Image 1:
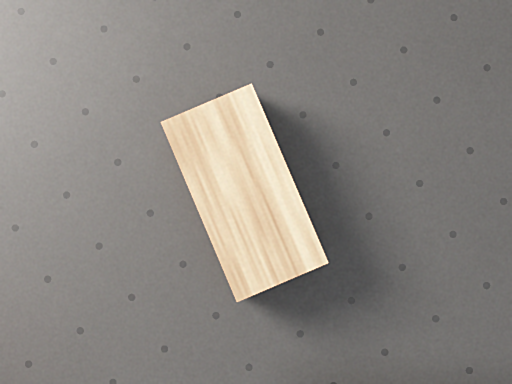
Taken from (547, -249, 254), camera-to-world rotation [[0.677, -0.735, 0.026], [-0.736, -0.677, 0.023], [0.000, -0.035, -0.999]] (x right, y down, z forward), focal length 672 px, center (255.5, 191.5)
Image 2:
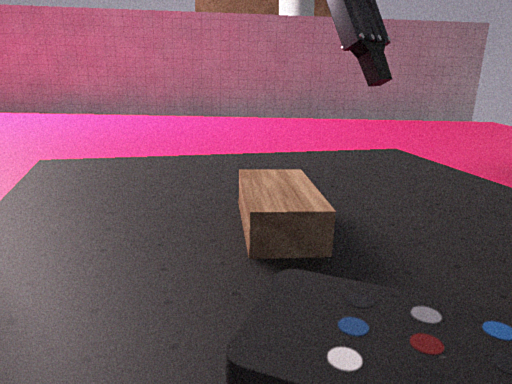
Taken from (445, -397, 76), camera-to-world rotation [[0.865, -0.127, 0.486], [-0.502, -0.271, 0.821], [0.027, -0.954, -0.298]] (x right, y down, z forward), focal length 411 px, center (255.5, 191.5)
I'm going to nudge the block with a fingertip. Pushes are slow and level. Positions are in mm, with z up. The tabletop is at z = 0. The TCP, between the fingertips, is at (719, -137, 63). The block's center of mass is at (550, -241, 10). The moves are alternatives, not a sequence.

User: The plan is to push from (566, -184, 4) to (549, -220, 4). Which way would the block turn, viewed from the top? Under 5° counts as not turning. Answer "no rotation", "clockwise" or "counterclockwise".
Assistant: counterclockwise

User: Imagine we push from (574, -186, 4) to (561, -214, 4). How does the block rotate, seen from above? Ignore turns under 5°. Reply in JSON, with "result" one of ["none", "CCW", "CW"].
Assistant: {"result": "none"}

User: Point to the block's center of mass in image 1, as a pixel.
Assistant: (244, 193)

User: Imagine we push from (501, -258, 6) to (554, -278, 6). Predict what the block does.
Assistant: It slides, and turns counterclockwise by about 55° (seen from above).

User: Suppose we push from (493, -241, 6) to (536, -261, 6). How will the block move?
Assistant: It slides, and turns counterclockwise by about 25° (seen from above).

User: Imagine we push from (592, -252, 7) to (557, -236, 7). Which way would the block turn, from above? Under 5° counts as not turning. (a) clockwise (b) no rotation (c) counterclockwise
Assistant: c

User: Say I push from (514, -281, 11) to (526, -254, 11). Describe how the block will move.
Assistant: It slides, and turns clockwise by about 20° (seen from above).

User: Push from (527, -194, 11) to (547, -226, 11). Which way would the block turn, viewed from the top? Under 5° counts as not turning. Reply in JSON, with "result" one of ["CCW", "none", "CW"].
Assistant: {"result": "CW"}

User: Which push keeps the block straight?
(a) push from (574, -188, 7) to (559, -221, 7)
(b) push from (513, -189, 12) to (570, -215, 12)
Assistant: (a)

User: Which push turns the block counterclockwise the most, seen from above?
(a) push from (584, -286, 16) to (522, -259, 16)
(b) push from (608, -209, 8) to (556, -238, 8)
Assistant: (b)

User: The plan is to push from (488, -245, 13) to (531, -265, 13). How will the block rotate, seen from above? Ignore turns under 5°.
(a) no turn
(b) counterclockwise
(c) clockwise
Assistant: b
